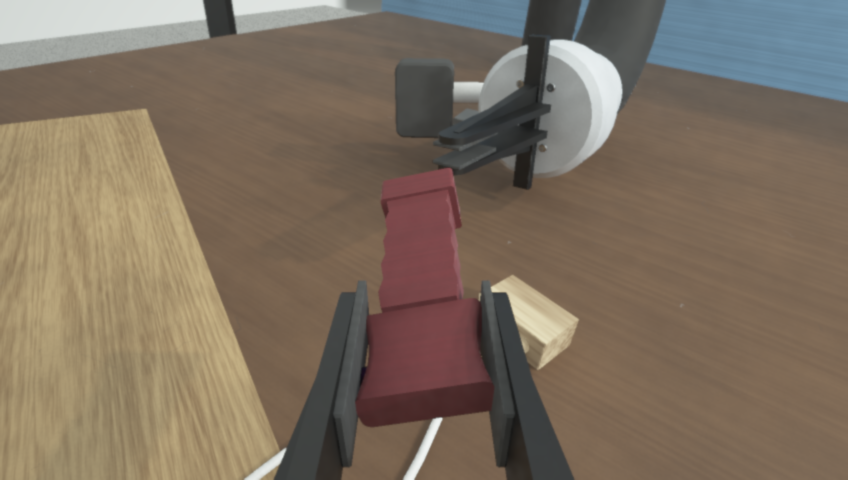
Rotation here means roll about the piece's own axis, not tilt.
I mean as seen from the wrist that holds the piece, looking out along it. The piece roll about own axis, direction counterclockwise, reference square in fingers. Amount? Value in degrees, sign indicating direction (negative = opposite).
12
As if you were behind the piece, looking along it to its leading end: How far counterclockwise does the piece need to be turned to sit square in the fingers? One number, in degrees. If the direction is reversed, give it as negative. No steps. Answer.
-12
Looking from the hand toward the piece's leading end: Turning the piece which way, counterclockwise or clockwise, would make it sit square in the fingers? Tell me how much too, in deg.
12° clockwise
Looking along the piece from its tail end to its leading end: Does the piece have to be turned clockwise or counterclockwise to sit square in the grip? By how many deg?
12° clockwise
